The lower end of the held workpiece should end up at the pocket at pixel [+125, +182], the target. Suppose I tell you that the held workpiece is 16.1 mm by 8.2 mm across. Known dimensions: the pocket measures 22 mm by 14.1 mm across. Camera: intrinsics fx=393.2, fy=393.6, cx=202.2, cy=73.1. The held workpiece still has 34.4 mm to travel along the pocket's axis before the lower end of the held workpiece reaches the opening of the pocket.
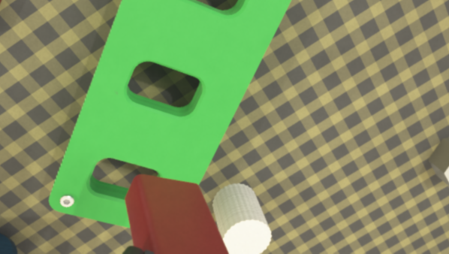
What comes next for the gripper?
Swing the held workpiece's rear end 9 degrees to the left and 3 degrees toward the viewer, pivoting on its leading end. Move the held workpiece 9.6 mm to the left and 22.9 mm away from the viewer. Then slide it straight in.
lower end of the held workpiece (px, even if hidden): (162, 190)
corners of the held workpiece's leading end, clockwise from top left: (137, 174), (195, 184), (184, 205), (127, 197)
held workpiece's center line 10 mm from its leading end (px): (172, 223)
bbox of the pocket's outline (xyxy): [88, 159, 161, 204]
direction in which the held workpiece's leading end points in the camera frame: [-0.30, -0.41, 0.86]
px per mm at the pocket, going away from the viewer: 2.6
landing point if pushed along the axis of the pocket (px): (156, 118)
